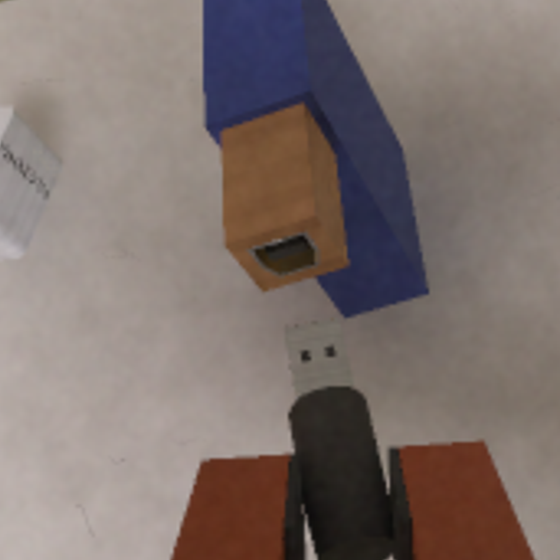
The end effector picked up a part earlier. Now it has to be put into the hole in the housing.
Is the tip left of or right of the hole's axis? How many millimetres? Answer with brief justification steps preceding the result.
Tip at (312, 335), hole at (288, 256)
Gap along the axis ≈ 15.5 mm
Pushed straight in, it lands at (304, 250)
Its miss has a component of 17.3 px right
Scale that way ≈ 6.42 px/mm
Offset = 17.3 / 6.42 = 2.7 mm
Answer: Right, 2.7 mm
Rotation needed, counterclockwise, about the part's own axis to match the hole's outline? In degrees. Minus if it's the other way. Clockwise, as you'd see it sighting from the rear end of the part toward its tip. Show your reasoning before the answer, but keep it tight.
Across its tip, its midline runs from (285, 340) to (339, 330)
Matched to the hole, that would run from (287, 345) to (337, 325)
So it's rolled about 19° clockwise
Answer: 19
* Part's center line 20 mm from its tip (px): (337, 457)
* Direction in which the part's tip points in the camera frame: [-0.22, -0.72, 0.66]
